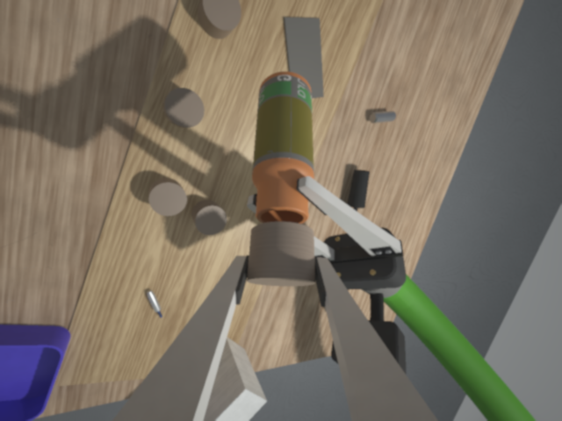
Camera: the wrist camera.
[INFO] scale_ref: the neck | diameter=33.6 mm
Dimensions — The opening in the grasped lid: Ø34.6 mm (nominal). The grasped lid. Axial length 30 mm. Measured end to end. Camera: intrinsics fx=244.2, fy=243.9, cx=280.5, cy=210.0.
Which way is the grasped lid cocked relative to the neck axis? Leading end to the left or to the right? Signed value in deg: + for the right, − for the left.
0

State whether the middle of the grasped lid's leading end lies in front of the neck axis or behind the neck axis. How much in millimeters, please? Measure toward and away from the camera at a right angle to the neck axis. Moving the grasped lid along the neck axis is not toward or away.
0 mm

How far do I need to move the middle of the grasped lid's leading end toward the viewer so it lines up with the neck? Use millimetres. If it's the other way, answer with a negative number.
0

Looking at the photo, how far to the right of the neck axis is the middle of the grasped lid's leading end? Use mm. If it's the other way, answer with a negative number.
0
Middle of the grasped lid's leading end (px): (282, 232)
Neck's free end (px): (281, 218)
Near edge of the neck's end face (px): (282, 208)
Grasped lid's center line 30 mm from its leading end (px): (280, 282)
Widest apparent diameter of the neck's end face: 51 px
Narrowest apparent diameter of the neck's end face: 18 px
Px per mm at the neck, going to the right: 1.6
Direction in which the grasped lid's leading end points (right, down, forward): [0.03, -0.92, 0.39]
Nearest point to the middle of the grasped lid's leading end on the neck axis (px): (281, 232)
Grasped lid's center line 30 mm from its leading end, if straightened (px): (281, 282)
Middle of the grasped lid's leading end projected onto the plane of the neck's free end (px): (282, 218)
